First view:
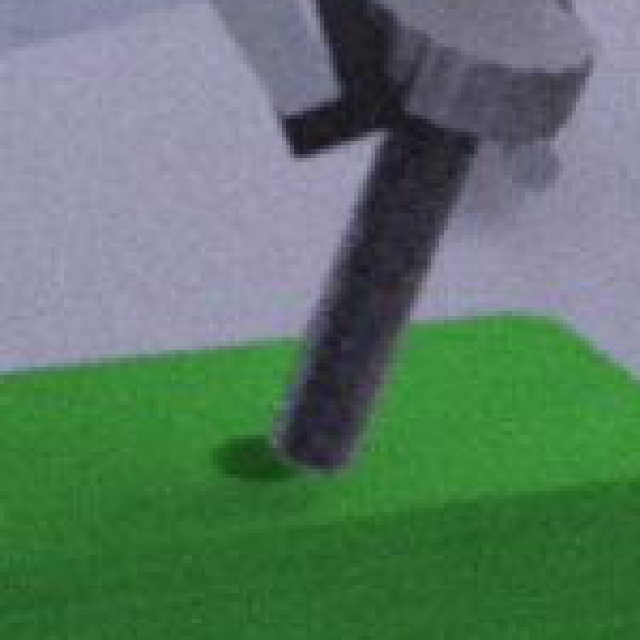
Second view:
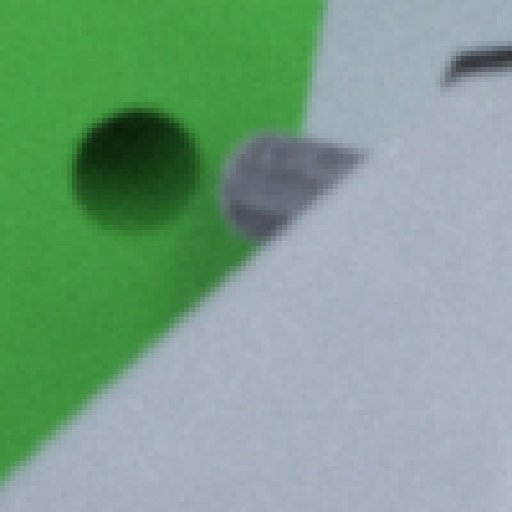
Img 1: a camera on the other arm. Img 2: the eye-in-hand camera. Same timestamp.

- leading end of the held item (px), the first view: x=308, y=447
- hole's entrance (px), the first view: x=260, y=458
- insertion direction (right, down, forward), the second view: [-0.45, -0.34, 0.82]
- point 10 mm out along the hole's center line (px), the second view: x=164, y=221
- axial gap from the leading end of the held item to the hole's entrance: 4.6 mm
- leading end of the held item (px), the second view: x=266, y=185
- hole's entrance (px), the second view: x=135, y=172
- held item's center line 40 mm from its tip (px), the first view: x=462, y=58

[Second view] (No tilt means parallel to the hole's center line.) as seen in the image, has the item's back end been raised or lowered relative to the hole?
it's been raised.

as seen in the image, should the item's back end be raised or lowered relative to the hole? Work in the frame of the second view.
it should be lowered.
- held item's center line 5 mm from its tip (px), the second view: x=305, y=196
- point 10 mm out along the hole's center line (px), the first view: x=262, y=357
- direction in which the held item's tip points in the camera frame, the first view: [-0.25, 0.86, 0.45]
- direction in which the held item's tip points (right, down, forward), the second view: [-0.70, -0.16, 0.70]
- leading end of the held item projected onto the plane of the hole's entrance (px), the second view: x=251, y=164
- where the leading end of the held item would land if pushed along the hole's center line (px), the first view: x=307, y=495
